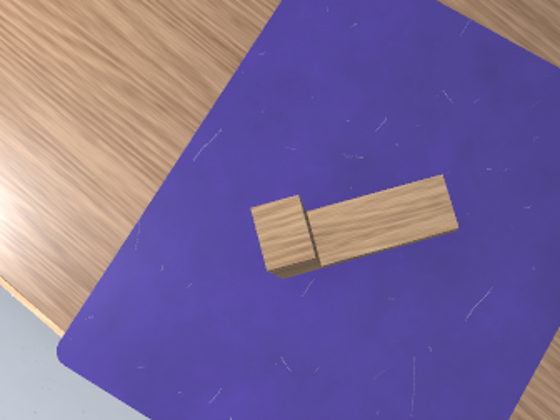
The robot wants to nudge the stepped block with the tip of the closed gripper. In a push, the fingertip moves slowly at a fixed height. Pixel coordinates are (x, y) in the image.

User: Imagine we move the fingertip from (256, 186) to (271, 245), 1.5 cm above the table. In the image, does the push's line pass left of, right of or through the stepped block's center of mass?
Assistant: Left of it

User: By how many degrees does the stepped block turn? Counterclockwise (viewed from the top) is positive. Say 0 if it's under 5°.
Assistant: 30
